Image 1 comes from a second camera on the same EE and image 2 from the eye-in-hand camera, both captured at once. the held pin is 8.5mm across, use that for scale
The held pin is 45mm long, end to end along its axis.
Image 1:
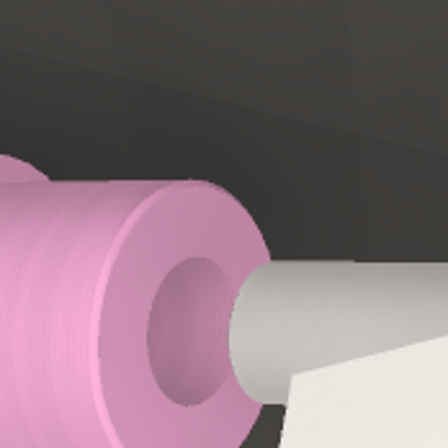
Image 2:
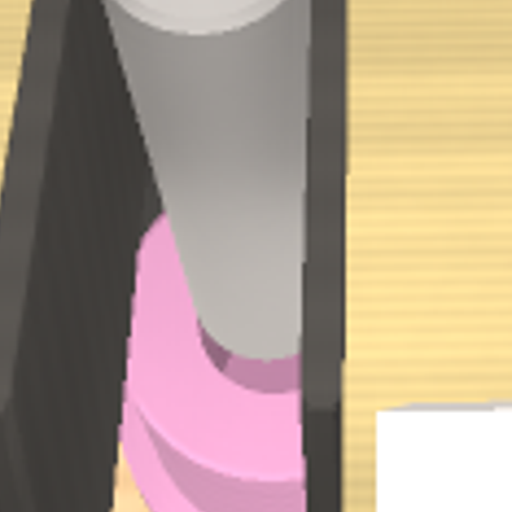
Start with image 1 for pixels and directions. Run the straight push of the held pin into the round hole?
Yes. It's lined up and straight, so push it straight in.
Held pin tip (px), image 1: (266, 331)
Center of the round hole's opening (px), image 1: (194, 330)
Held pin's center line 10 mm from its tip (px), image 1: (403, 336)
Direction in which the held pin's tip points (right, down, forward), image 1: [-0.88, 0.10, 0.47]
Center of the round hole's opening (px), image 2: (276, 315)
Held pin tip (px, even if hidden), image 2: (268, 286)
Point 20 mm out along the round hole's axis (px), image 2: (254, 201)
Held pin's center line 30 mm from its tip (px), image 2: (230, 82)
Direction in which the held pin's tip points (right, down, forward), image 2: [0.00, 0.46, 0.89]
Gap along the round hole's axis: 6 mm
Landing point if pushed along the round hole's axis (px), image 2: (274, 315)
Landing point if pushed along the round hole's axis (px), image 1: (193, 329)
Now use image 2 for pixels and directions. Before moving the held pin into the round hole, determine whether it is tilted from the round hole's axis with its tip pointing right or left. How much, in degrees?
0°
